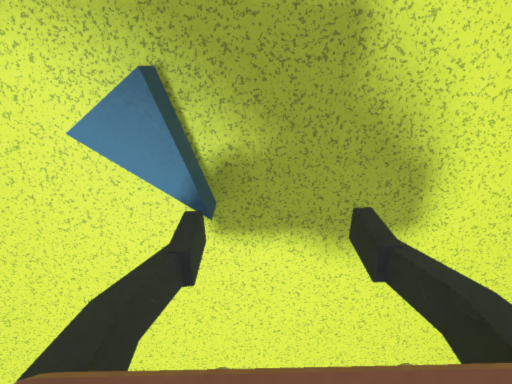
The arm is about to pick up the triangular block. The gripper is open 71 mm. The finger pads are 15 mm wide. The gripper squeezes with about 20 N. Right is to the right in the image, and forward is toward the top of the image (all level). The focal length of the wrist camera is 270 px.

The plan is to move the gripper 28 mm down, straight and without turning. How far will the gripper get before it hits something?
About 10 mm

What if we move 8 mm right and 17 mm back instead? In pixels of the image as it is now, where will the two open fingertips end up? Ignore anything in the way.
[224, 253] and [362, 250]

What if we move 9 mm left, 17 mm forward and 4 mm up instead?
[180, 199] and [338, 195]
